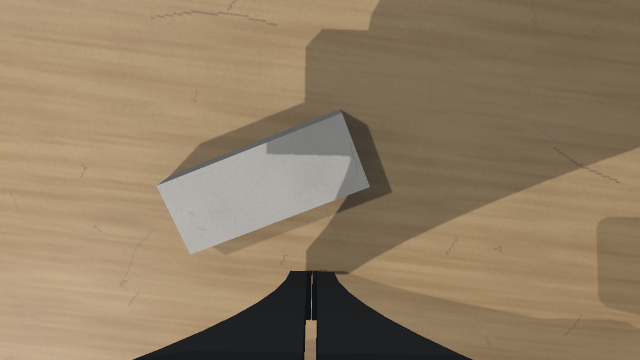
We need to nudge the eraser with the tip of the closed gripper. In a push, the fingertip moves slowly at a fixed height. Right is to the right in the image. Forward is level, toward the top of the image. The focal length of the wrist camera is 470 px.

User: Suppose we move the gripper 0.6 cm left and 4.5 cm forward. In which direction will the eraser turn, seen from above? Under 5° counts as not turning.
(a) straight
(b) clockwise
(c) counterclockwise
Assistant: c
